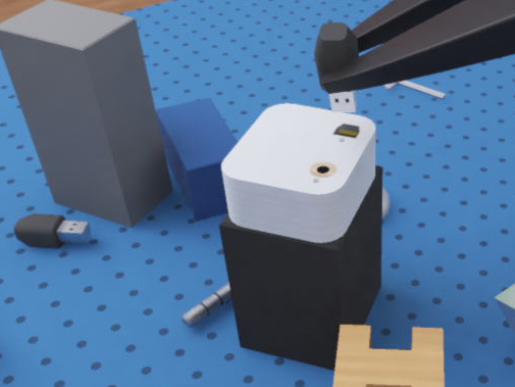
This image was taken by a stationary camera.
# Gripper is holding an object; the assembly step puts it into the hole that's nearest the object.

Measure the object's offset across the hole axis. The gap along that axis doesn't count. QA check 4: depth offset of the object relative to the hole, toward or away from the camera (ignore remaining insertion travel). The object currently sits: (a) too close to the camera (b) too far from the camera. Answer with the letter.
a
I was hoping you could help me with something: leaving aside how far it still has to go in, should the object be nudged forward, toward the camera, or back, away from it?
back
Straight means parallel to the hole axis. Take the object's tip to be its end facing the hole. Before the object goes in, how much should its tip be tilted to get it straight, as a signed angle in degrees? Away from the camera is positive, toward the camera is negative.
-14°
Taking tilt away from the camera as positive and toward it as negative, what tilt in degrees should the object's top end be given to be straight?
+14°
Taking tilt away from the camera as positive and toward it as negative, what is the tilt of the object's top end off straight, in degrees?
-14°
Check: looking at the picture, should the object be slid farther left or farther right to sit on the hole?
Farther right
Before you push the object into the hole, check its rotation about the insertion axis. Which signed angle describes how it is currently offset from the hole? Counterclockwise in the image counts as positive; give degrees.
+13°
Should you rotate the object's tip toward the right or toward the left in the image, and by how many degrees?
Toward the left, 5°
